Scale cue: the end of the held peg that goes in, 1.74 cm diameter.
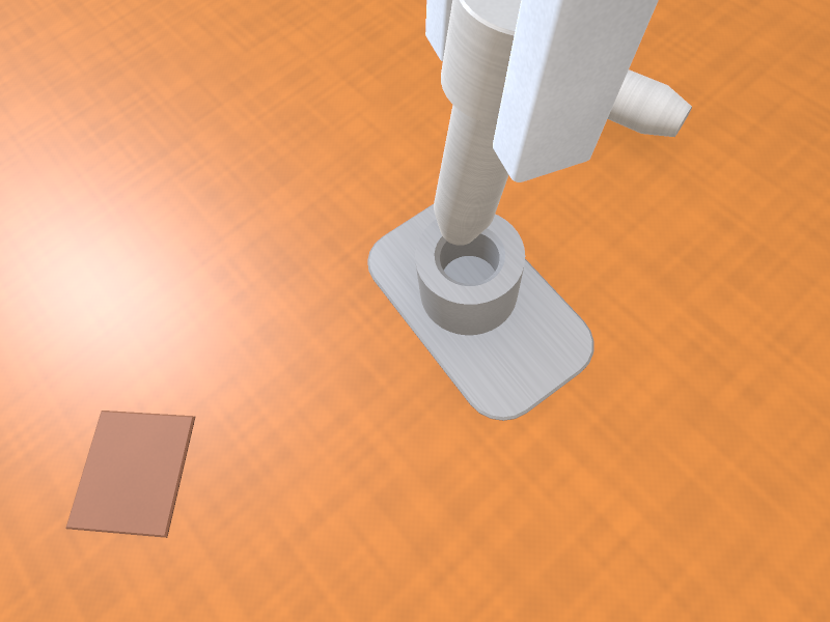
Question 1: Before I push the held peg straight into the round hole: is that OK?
Not yet. Tilt the held peg's rear end 9.0° left and 3.3° towards the camera, pivoting on its tip. Move the held peg 3 mm right and 8 mm towards the camera. Then guide it straight in.
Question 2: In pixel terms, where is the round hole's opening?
(469, 254)
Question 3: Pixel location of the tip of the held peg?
(458, 229)
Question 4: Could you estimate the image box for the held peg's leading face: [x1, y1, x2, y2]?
[440, 215, 476, 245]
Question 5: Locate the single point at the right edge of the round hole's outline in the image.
(499, 254)
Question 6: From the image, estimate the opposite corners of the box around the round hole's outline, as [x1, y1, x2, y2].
[439, 229, 499, 281]
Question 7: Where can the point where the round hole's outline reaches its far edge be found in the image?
(469, 229)
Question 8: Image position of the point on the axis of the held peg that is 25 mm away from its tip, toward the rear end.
(473, 174)
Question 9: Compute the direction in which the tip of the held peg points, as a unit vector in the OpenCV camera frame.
[-0.07, 0.46, 0.89]
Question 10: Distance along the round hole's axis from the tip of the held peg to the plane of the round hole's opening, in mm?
1 mm
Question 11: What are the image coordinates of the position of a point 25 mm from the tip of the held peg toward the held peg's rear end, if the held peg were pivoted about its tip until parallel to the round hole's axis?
(458, 178)
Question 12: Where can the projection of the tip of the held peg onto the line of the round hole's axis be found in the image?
(469, 252)
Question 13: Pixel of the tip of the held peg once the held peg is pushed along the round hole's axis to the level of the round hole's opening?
(458, 231)
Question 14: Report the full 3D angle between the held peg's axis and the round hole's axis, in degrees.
9.6
